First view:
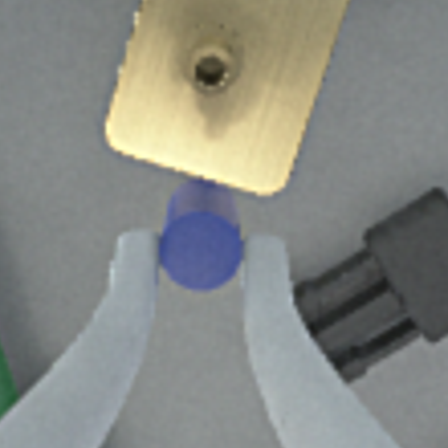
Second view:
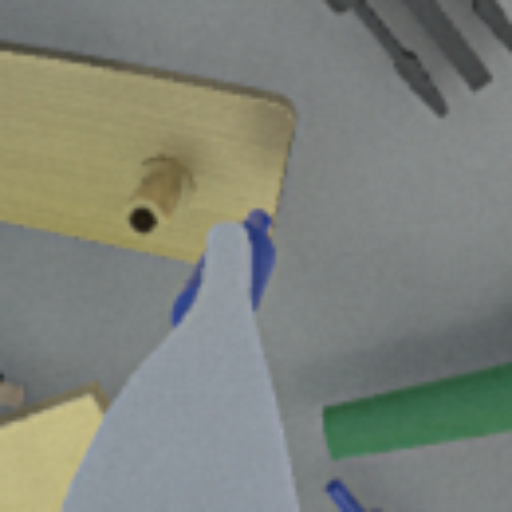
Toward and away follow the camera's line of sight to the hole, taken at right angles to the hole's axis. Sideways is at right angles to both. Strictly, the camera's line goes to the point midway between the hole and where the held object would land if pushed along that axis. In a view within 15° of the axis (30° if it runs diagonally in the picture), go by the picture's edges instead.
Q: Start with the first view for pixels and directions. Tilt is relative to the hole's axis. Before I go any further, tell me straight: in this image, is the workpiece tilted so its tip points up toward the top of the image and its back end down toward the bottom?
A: No
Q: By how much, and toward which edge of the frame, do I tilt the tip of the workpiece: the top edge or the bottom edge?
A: 4° toward the top edge
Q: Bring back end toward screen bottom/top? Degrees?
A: Toward screen bottom, 4°
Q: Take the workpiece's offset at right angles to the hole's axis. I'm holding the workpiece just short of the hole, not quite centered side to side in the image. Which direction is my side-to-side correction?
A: Rightward.
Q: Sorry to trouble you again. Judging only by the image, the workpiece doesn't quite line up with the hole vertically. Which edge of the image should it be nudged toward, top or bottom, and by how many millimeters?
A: Top, 21 mm
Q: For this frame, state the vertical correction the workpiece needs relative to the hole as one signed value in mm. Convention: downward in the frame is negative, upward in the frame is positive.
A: +21 mm
